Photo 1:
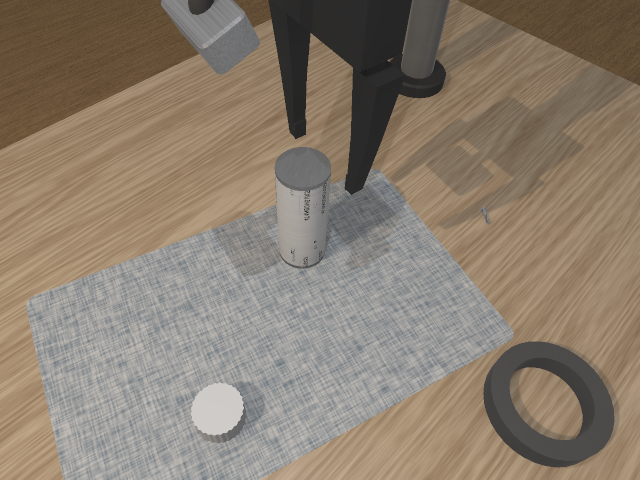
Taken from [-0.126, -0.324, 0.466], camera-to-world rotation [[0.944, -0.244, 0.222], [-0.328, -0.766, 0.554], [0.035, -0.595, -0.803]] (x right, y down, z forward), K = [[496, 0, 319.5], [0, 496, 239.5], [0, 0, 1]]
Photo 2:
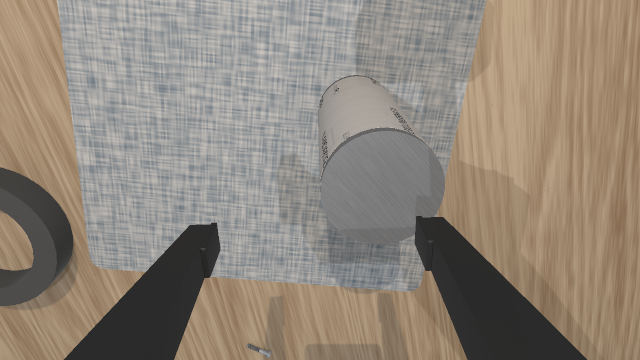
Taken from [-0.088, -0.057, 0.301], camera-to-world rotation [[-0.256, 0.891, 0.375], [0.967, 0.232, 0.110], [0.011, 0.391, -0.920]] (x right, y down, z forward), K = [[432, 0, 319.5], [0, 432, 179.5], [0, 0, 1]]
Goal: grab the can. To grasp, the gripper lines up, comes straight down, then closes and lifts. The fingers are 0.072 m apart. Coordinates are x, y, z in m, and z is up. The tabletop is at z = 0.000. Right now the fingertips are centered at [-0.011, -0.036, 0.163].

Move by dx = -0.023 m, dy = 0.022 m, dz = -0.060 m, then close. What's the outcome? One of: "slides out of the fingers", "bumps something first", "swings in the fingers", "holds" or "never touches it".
holds

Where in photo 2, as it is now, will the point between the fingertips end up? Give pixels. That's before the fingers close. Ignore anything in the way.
[373, 140]

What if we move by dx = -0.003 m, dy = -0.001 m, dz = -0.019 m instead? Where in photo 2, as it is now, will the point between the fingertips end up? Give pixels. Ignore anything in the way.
[317, 202]

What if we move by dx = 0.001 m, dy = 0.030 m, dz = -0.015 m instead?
[388, 233]

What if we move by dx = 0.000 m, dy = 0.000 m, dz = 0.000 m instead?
[317, 231]
